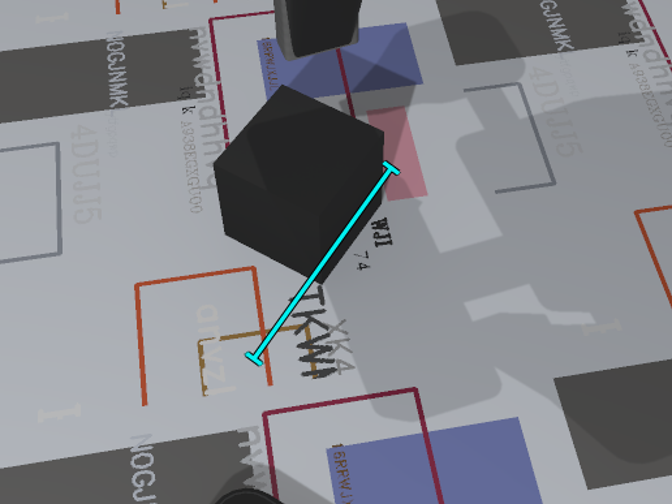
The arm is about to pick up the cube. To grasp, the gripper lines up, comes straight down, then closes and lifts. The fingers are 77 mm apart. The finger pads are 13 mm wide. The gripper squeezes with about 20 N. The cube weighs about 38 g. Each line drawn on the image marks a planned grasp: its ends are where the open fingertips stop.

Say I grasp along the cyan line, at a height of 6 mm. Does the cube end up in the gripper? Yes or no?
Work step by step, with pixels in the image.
Open fingertips: (253, 358) and (391, 168)
Way in: clear.
The fingers overlap it by 29 mm from their tips.
Width at the pads: 34 mm
Once gripped, the pads press on it head-on.
Weight: about 38 g
Center of mass: (302, 184), 16 mm horizontally from the middle of where it's gripped
The pads can hold that.
Answer: Yes
